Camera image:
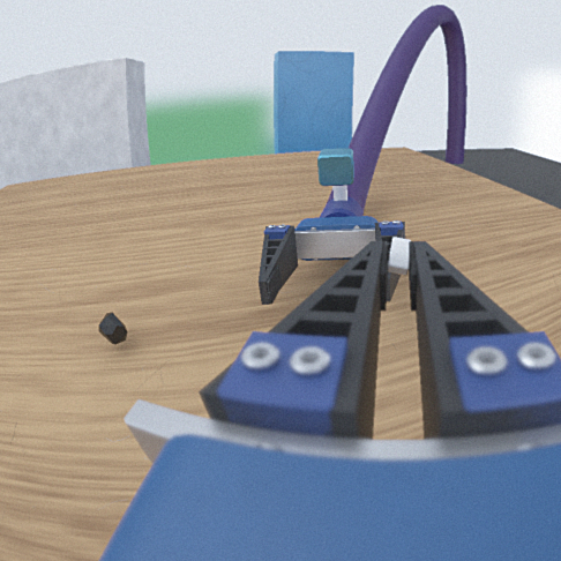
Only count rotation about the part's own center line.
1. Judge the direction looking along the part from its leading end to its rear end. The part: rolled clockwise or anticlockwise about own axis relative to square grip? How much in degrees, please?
Anticlockwise, 11 degrees

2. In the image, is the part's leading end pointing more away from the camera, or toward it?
Away
